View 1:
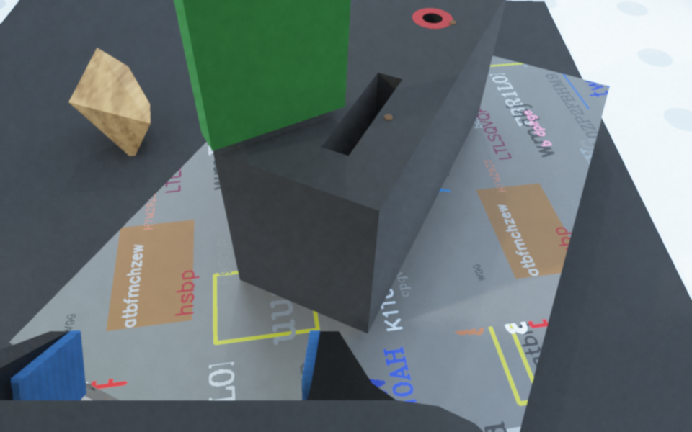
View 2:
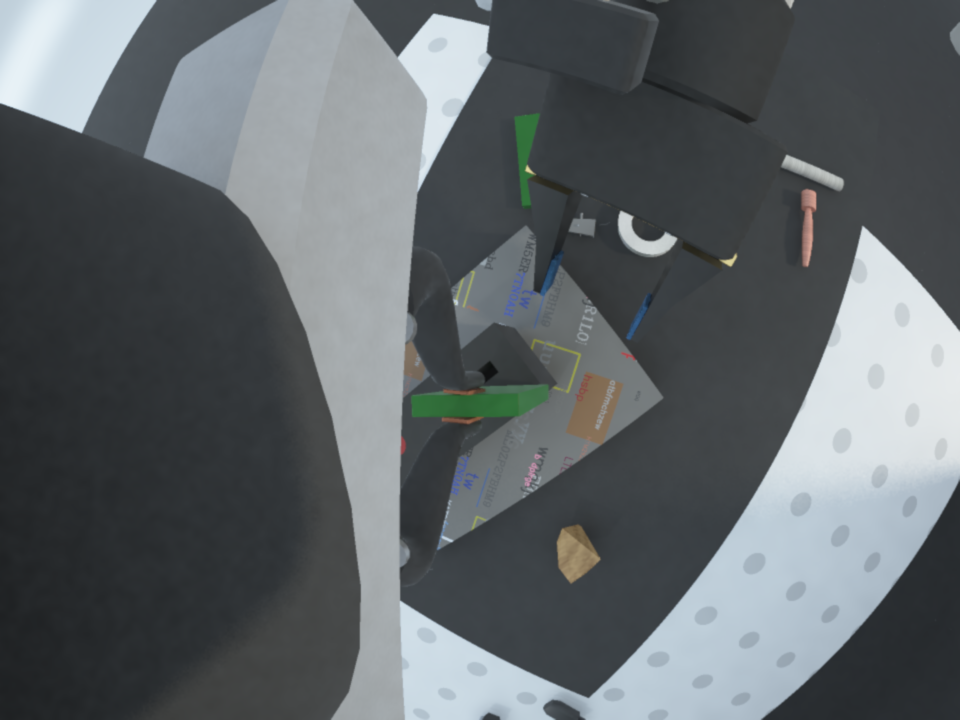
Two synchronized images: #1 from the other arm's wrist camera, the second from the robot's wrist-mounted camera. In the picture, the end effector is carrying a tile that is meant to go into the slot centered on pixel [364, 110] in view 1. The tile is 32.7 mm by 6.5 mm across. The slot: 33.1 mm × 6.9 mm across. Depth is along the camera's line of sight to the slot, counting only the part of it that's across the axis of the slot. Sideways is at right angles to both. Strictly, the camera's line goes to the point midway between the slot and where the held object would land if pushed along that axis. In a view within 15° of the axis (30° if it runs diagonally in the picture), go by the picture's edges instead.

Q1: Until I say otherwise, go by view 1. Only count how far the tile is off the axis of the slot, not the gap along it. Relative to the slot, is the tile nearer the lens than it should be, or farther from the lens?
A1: Nearer
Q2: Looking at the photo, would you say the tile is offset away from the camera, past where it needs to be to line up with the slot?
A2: No
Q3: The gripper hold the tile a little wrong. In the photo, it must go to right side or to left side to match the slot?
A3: Right side
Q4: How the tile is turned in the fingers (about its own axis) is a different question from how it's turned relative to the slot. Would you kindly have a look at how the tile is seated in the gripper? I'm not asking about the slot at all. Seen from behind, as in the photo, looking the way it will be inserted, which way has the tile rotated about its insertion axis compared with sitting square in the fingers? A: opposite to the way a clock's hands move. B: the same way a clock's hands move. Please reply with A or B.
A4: A
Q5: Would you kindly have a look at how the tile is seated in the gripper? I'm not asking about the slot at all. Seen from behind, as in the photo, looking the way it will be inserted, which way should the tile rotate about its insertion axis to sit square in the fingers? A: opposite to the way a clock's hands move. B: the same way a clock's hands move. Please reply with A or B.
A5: B
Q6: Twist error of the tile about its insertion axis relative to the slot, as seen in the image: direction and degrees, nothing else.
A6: clockwise 35°
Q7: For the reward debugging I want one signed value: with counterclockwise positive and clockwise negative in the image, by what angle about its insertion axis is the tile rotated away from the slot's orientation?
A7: -35°
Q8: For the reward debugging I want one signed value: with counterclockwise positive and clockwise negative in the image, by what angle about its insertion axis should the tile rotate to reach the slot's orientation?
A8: 35°
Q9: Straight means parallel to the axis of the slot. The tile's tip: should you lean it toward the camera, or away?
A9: toward
